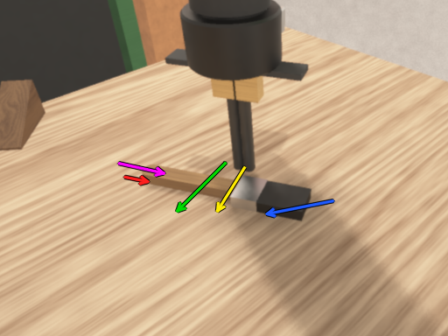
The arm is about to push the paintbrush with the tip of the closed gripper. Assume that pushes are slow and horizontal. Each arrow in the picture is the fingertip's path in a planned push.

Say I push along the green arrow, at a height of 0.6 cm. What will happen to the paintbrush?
It slides, and turns counterclockwise by about 35° (seen from above).
